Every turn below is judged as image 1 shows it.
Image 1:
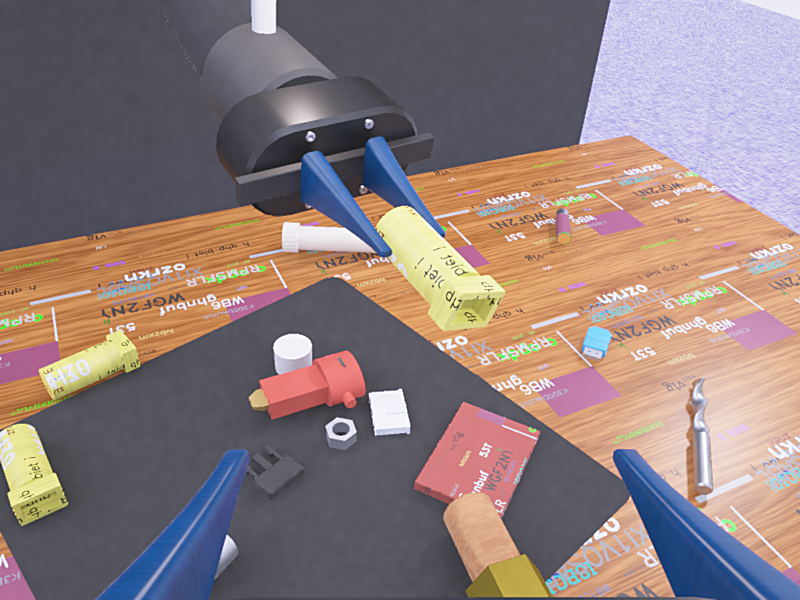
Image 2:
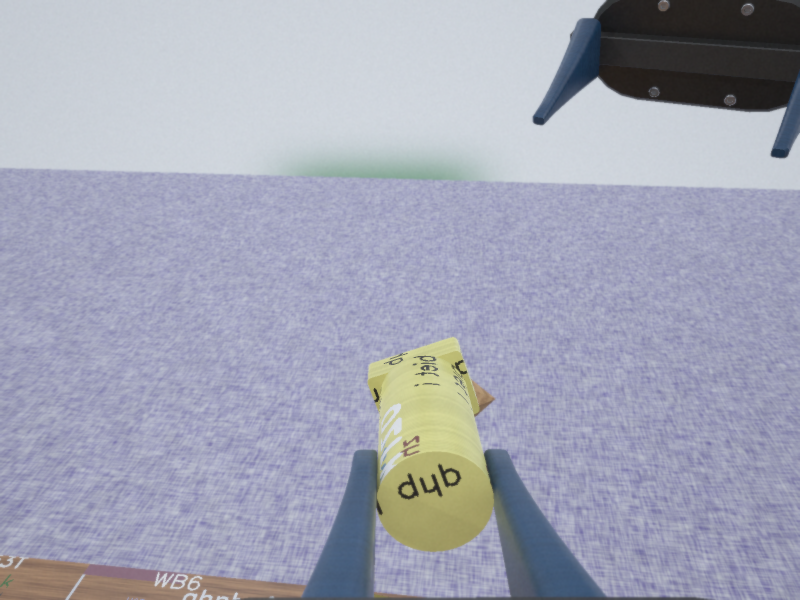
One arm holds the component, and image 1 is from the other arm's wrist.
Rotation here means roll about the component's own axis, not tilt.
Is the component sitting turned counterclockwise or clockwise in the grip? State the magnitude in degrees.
19.1 degrees clockwise

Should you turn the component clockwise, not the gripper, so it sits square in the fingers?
no
